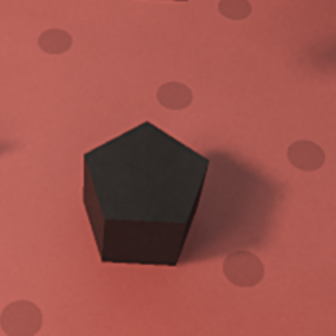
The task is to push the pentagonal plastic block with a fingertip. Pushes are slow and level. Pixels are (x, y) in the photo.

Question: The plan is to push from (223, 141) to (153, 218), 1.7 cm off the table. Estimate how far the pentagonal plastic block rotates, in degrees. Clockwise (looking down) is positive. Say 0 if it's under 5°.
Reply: 47
